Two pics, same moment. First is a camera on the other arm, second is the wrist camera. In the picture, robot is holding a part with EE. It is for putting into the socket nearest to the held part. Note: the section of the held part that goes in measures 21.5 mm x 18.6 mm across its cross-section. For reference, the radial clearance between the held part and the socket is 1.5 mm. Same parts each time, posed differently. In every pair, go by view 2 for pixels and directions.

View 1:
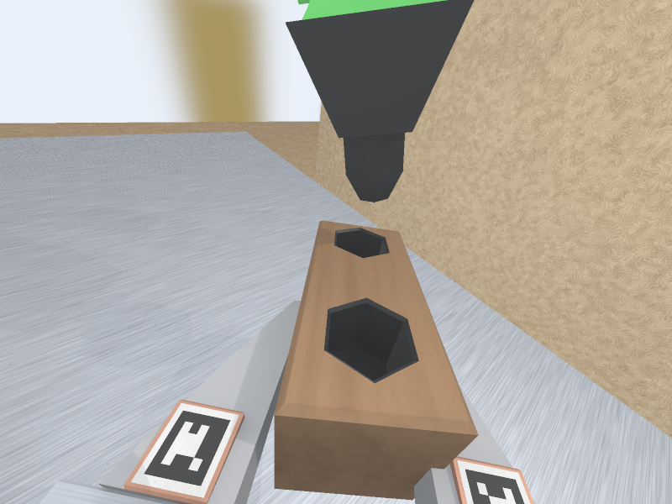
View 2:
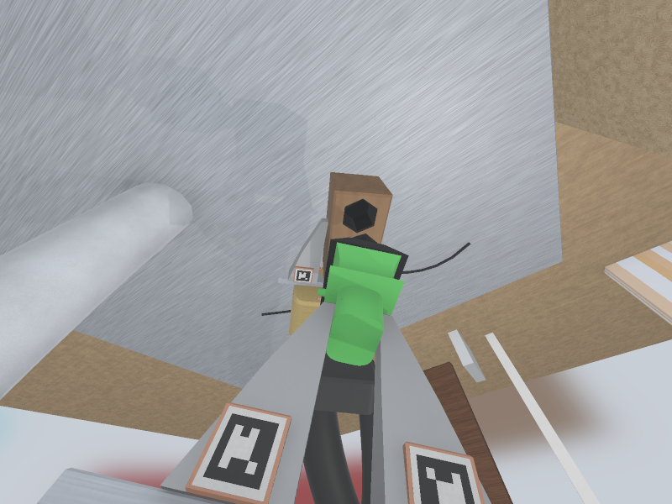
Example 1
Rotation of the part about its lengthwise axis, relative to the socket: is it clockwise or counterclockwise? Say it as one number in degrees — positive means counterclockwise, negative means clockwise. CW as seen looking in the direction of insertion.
-3
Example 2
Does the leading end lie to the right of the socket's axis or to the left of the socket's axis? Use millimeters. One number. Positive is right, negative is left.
-3.0
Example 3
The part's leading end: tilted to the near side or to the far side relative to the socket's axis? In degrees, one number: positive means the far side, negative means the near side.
+5
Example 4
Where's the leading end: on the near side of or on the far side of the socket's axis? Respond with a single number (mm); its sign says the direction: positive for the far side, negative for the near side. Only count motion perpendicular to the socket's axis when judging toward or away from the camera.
+5.9
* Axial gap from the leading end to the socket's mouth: 22.9 mm

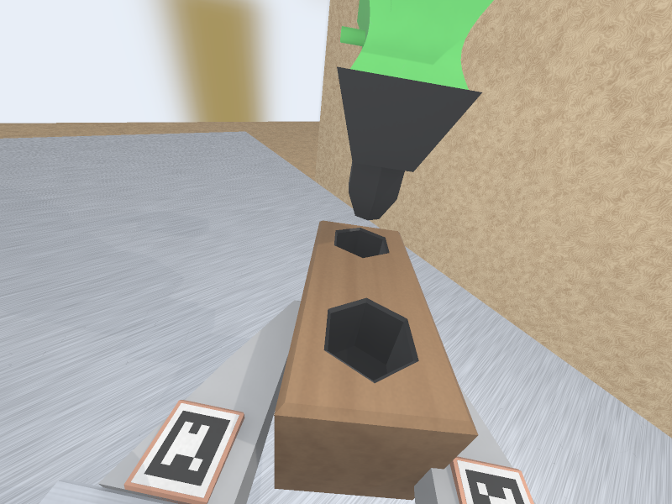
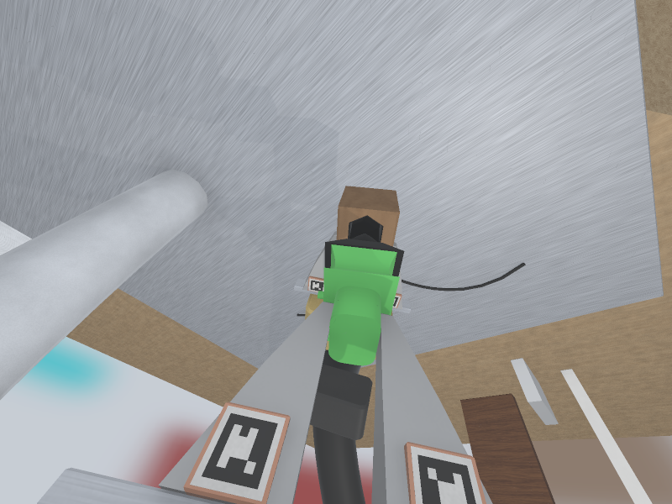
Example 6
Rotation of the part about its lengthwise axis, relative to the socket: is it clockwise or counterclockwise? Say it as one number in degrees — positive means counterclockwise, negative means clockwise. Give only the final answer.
0
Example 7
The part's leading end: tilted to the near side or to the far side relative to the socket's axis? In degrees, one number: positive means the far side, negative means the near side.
0
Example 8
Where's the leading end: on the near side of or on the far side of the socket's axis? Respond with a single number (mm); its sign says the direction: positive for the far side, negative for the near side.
-0.8
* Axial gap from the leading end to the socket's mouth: 12.4 mm

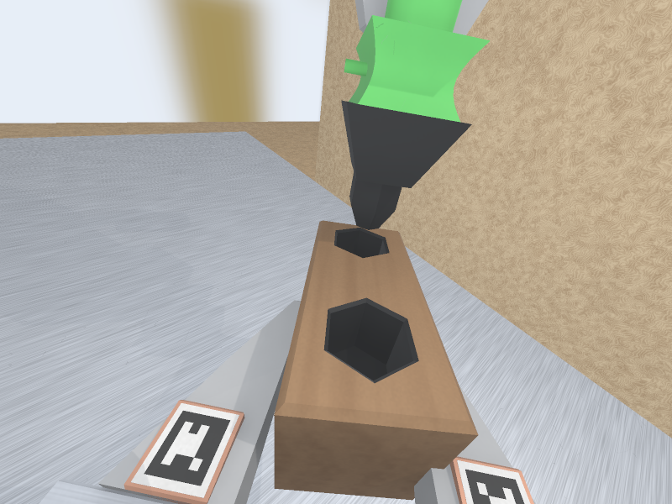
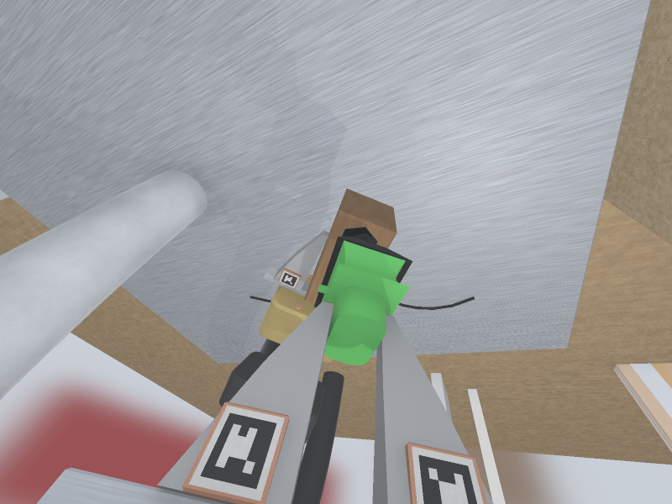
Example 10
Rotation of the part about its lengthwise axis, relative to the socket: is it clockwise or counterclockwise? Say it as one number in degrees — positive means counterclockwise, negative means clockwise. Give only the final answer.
+3
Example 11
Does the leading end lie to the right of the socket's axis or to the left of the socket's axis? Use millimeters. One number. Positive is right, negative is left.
+3.4
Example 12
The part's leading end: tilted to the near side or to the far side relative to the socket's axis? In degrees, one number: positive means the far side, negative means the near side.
0
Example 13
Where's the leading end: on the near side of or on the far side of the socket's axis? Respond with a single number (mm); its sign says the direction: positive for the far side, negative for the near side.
-5.4
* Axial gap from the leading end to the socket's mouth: 5.6 mm

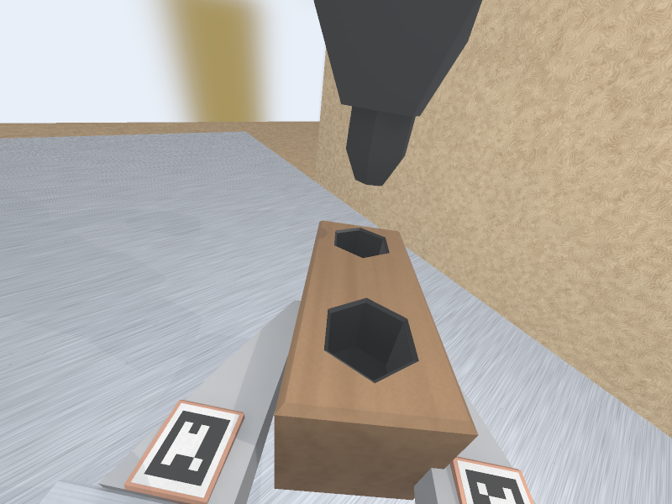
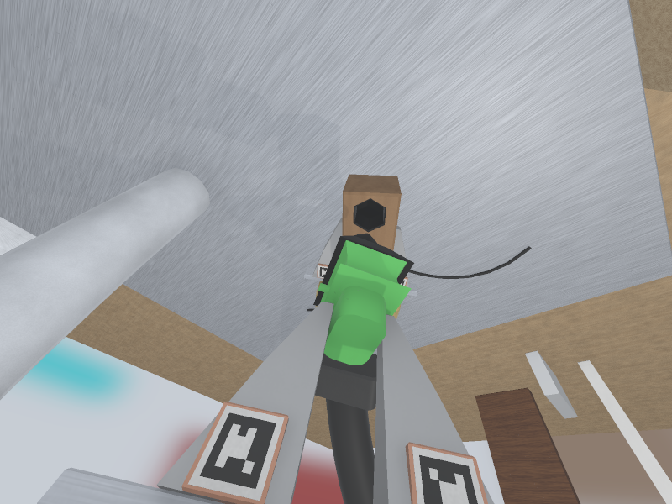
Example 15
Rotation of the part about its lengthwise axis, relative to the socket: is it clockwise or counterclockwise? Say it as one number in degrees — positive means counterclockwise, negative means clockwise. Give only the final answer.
-19
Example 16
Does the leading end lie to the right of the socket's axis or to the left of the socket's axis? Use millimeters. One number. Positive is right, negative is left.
-2.1
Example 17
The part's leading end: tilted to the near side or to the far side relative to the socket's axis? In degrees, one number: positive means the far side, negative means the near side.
0
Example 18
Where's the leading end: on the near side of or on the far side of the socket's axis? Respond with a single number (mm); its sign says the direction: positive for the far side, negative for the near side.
+4.8
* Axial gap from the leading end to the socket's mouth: 27.8 mm

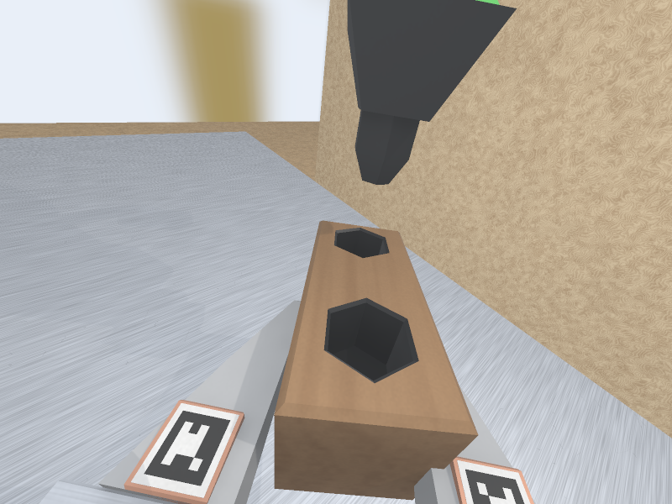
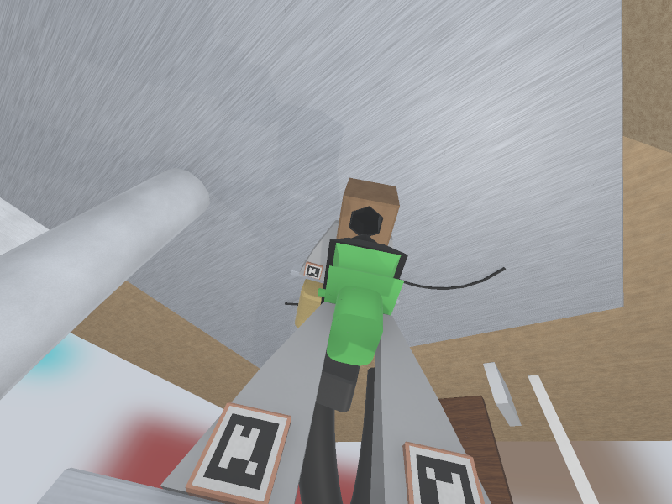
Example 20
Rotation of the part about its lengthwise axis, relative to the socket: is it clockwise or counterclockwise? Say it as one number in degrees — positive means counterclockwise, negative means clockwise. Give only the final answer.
0
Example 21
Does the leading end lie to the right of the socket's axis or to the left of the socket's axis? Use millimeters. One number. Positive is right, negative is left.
0.0
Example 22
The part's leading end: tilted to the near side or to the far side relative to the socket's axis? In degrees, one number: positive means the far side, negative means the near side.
0
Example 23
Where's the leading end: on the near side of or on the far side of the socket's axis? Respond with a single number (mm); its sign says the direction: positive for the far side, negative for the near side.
0.0
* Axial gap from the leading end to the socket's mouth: 27.1 mm

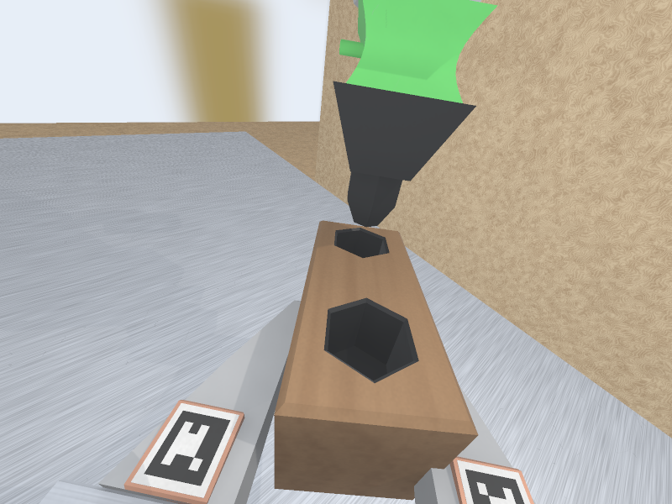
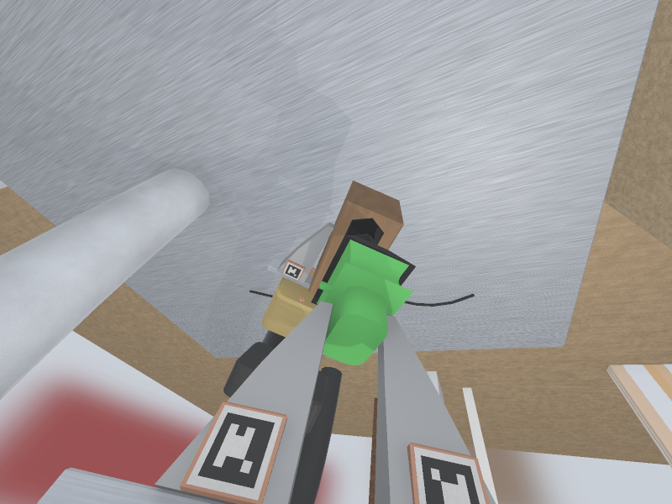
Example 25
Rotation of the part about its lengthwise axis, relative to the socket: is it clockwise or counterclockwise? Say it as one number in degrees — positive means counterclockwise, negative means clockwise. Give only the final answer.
-2
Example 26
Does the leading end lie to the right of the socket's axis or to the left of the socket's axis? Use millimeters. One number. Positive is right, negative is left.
+0.2
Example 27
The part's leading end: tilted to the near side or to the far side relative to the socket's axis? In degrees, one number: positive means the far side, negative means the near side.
0
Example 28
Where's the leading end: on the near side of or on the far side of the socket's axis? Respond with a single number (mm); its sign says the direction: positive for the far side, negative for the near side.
-0.5
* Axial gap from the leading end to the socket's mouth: 9.6 mm
